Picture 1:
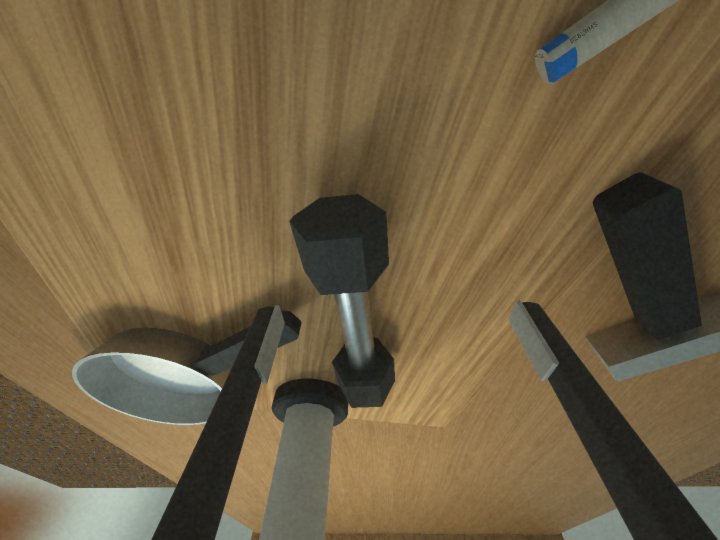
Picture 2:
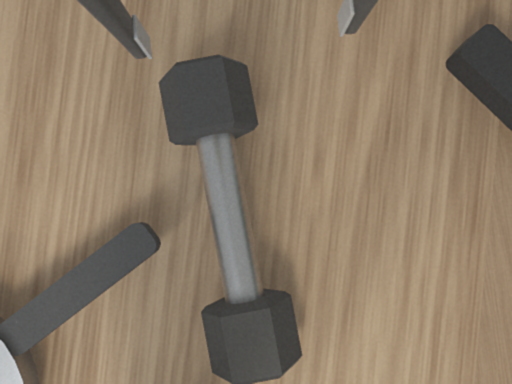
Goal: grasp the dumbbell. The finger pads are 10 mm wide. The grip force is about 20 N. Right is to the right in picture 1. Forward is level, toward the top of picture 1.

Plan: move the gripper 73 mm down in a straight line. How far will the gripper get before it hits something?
About 49 mm
